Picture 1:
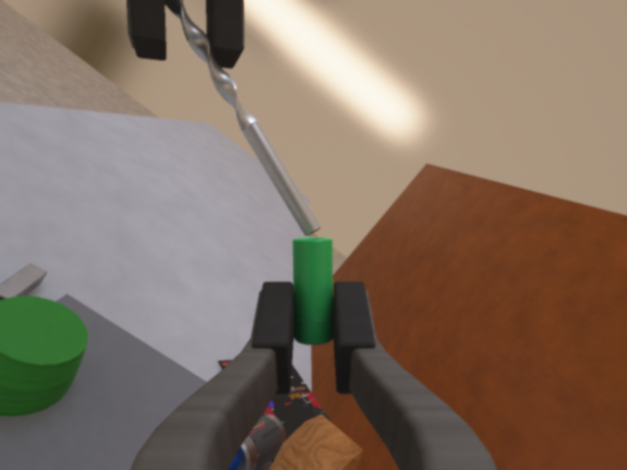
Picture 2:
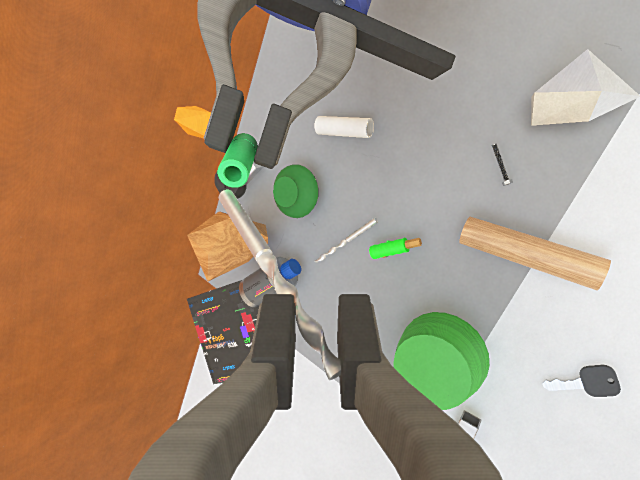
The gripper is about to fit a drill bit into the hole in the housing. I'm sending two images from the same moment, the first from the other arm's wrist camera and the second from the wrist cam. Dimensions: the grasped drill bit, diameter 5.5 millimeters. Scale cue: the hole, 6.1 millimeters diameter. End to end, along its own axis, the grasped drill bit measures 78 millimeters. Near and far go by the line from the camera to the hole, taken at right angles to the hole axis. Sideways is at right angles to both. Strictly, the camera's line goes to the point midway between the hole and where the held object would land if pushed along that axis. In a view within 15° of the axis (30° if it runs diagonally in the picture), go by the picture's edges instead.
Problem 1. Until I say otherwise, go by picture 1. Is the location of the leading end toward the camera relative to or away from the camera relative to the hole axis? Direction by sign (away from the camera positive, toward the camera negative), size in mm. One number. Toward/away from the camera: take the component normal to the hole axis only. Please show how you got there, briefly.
Picture 1: leading end at (313, 232), hole at (312, 238)
Picture 2: leading end at (225, 195), hole at (232, 174)
Let g be the gap along the axis, d the offset away from picture 1's camera, and s the offset to the right in picture 1
s ≈ 0.4 mm
In picture 1 it looks 1.8 mm out along the axis: 1.0 g + 0.06 d = 1.8
In picture 2 it looks 7.9 mm out along the axis: 0.46 g + 0.88 d + 0.1 s = 7.9
Solving: g = 1.3 mm, d = 8.2 mm
So: 8.2
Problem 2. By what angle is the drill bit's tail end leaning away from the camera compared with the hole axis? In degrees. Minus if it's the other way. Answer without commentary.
-3
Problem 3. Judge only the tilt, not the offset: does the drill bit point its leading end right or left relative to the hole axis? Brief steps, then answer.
Leading end at (313, 232)
50 mm back along its center line: (221, 79)
If it were straight, that would be at (311, 56)
The difference has a component of 89.3 px left
At about 3.56 px/mm, that's 89.3 / 3.56 = 25.1 mm
Its tail end leans asin(25.1 / 50) = 30° that way, so its leading end points right
So: right
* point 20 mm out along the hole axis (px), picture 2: (221, 202)
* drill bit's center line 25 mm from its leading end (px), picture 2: (252, 237)
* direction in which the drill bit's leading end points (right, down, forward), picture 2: [-0.49, -0.60, 0.63]
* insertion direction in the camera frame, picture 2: [-0.01, -0.57, 0.82]
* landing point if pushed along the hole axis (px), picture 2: (226, 193)
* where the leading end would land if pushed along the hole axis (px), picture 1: (313, 236)
